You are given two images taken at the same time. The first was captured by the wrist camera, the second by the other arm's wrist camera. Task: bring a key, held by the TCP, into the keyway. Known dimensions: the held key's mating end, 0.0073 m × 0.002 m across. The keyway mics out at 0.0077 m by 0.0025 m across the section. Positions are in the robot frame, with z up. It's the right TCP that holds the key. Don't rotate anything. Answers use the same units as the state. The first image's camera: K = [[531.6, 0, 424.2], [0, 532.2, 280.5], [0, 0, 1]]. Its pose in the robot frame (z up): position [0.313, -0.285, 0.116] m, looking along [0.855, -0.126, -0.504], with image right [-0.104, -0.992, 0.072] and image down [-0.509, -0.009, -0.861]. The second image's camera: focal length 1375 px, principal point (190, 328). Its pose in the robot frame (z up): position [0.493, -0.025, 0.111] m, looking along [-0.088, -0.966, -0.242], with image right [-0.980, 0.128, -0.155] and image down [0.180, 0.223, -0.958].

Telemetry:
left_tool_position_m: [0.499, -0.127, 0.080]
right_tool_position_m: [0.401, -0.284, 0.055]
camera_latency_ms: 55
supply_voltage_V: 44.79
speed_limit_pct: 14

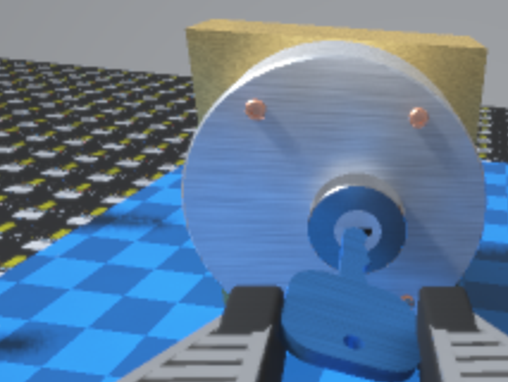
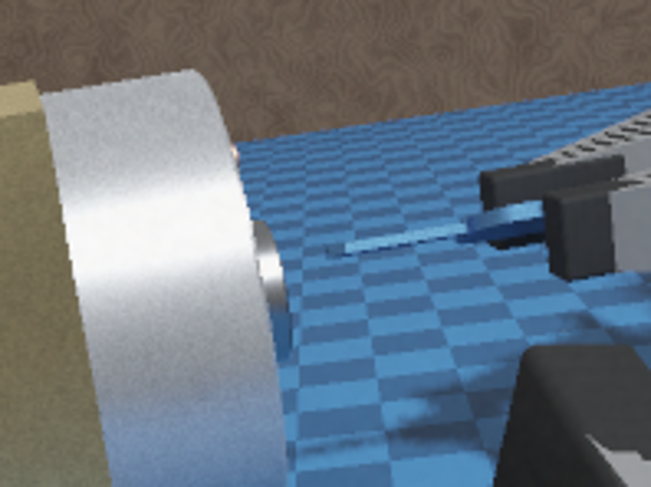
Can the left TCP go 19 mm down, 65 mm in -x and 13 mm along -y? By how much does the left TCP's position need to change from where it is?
[-0.065, -0.013, -0.019]
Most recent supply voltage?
44.79 V
